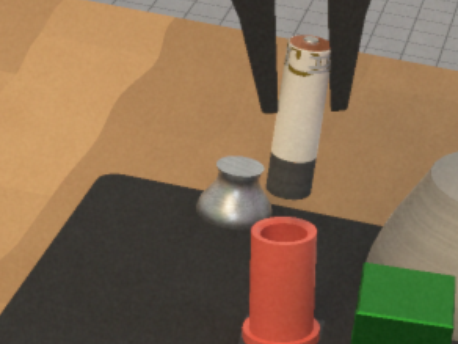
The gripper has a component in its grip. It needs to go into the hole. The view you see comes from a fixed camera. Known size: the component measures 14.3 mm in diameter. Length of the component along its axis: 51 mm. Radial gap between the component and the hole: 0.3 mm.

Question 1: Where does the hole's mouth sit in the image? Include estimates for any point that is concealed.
(284, 230)
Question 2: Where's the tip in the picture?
(288, 190)
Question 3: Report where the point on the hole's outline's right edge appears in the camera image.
(307, 231)
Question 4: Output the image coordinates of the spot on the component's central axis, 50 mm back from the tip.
(310, 42)
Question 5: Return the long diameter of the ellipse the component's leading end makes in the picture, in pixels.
45 px
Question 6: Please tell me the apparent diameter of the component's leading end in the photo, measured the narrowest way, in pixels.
19 px
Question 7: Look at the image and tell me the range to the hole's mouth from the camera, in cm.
69.2 cm
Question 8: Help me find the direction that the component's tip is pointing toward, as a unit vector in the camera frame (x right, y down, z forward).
[-0.16, 0.93, 0.32]
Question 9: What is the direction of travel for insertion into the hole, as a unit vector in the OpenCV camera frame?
[-0.05, 0.95, 0.31]
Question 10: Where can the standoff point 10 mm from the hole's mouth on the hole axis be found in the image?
(284, 201)
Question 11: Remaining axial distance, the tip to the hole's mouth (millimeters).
14 mm
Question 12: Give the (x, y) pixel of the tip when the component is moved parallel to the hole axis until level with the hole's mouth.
(287, 230)
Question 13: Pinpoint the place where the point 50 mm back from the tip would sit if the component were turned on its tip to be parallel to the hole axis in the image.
(292, 40)
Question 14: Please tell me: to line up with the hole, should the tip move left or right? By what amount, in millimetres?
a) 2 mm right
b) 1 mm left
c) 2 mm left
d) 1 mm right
b
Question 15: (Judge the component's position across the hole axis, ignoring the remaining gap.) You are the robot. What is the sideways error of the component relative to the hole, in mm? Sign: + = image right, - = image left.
+1 mm
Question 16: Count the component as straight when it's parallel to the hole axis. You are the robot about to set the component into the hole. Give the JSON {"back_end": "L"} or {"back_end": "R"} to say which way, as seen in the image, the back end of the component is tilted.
{"back_end": "R"}
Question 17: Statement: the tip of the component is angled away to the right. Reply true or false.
false
